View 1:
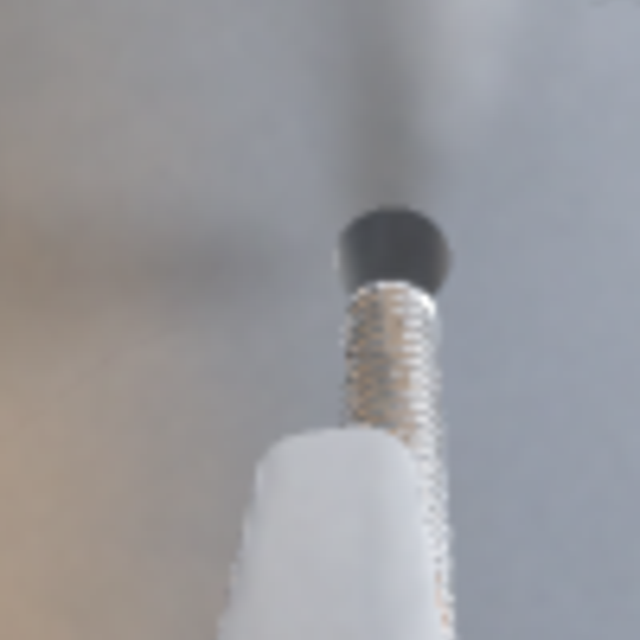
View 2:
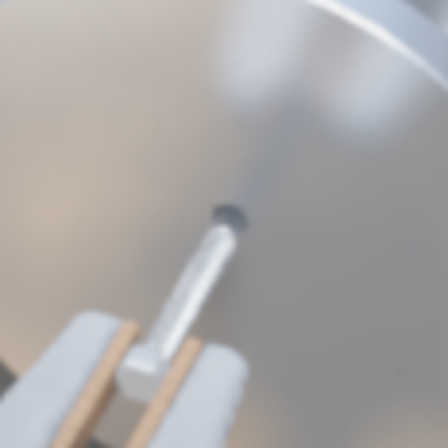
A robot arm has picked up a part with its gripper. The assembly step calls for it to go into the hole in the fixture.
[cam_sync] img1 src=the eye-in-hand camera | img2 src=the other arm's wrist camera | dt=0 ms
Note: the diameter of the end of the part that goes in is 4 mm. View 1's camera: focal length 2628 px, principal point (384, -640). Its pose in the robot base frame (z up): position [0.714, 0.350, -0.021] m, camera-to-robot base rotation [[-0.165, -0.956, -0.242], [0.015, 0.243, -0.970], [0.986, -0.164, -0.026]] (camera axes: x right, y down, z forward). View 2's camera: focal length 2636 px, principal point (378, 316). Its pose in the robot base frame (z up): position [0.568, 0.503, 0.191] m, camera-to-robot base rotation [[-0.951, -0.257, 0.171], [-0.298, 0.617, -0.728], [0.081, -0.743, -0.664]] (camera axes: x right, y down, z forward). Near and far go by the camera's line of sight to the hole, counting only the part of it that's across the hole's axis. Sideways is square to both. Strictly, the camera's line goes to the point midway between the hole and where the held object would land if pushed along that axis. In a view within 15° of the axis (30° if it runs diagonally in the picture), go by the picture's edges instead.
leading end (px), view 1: (390, 319)
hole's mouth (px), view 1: (392, 259)
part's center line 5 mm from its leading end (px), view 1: (392, 394)
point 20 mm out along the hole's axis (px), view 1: (402, 581)
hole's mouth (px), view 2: (230, 219)
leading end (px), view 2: (222, 238)
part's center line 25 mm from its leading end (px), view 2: (152, 360)
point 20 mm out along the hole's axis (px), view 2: (176, 313)
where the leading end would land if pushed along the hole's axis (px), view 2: (232, 221)
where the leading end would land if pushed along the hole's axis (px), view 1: (389, 266)
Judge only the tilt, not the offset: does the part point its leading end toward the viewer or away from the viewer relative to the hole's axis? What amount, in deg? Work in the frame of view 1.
0°
